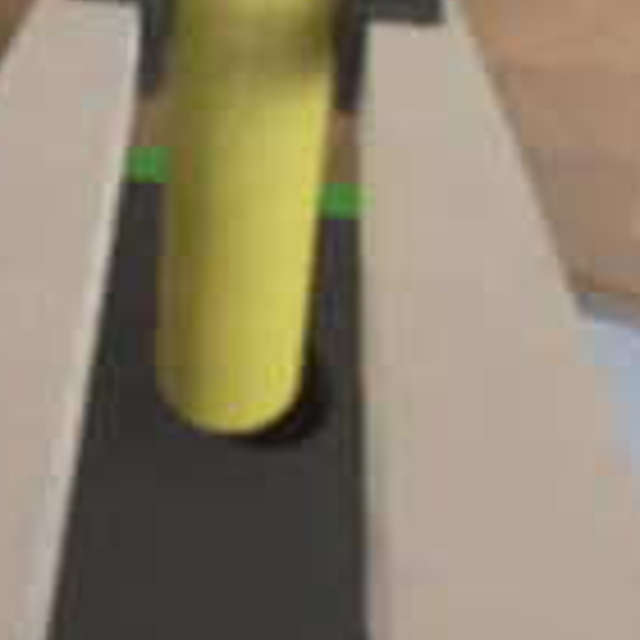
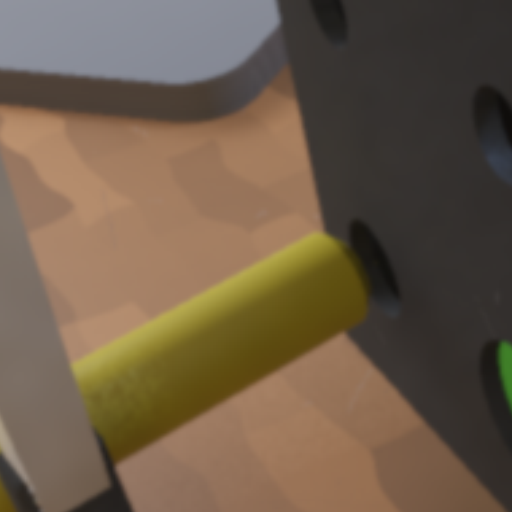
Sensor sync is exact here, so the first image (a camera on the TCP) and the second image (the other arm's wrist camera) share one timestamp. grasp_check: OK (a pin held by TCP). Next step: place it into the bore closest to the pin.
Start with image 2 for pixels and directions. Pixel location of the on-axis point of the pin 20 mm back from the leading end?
(213, 347)
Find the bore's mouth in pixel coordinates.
(374, 268)
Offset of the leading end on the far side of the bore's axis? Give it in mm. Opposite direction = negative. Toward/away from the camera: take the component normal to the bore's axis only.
-6
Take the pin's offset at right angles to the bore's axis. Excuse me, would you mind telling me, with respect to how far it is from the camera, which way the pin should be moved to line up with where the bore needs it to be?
Farther from the camera
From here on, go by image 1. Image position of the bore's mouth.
(261, 381)
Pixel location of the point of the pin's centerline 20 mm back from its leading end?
(238, 220)
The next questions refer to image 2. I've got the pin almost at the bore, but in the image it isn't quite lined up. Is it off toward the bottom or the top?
top
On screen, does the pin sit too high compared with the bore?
Yes
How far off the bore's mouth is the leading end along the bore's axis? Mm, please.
5 mm
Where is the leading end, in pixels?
(350, 270)
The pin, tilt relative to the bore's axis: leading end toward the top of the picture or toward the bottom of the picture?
up
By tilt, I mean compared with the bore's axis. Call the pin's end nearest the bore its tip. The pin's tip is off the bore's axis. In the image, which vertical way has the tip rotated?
Up
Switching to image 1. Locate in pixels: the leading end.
(226, 381)
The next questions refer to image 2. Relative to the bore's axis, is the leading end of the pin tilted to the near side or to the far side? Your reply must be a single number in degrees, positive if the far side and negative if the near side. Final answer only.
+6
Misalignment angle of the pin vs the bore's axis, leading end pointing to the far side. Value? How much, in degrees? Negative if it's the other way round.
+6
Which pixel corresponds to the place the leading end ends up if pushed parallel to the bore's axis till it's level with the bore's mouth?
(384, 255)
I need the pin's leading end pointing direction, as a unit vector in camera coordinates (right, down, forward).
[0.78, -0.51, 0.37]
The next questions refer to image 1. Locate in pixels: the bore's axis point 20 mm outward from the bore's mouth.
(308, 234)
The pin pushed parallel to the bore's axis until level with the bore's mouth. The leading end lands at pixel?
(216, 415)
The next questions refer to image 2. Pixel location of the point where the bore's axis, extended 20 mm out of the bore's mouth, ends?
(233, 330)
